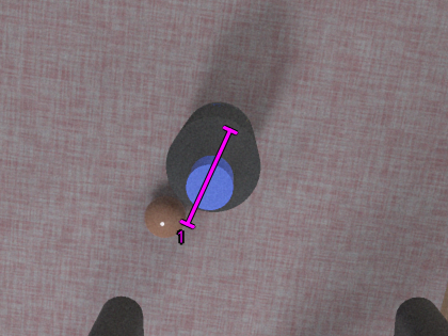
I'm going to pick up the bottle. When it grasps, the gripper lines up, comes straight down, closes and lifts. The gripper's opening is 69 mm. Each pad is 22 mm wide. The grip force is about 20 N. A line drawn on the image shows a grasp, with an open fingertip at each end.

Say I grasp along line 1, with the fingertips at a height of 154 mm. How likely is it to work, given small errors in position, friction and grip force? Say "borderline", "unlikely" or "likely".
likely
